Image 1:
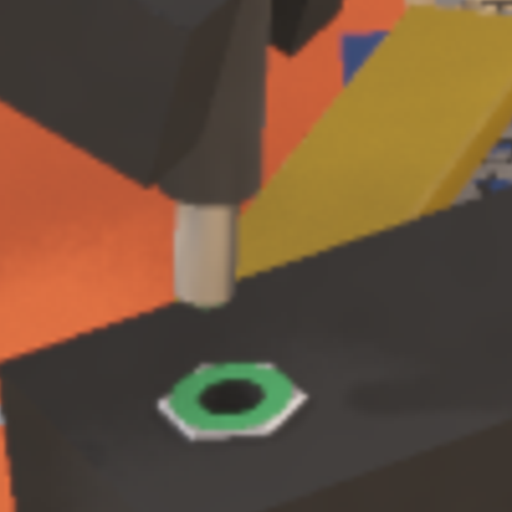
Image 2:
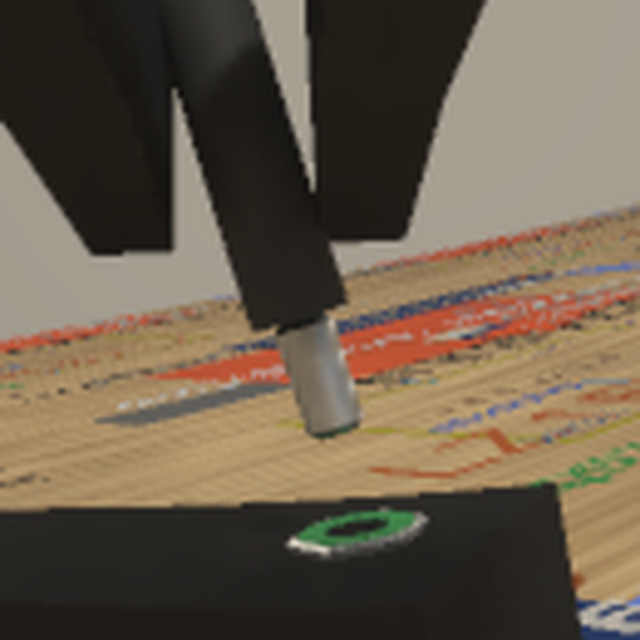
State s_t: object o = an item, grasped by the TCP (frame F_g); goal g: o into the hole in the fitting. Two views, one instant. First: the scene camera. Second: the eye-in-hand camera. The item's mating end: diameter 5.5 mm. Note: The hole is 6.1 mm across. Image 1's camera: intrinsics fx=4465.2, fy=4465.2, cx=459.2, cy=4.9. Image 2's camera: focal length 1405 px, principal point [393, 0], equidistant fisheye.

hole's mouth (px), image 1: [231, 397]
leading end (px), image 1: [204, 298]
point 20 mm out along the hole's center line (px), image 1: [211, 201]
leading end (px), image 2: [338, 433]
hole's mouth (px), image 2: [357, 527]
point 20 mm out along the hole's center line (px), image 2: [319, 318]
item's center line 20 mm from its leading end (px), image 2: [270, 223]
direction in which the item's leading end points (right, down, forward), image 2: [0.31, 0.94, -0.16]
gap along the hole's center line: 9.5 mm
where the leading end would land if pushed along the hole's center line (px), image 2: [356, 533]
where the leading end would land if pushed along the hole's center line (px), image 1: [213, 390]

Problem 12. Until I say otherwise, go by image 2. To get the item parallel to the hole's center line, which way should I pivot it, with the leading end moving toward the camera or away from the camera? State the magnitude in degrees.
3 degrees away

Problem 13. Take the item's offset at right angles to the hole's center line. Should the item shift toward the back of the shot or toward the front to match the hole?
Toward the back

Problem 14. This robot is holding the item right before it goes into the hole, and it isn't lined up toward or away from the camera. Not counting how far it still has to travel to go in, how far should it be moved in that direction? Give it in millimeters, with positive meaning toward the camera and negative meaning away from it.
-2.0 mm

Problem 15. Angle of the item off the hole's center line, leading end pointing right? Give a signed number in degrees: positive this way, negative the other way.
8

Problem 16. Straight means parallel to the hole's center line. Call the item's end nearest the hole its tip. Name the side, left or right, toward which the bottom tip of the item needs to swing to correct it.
left
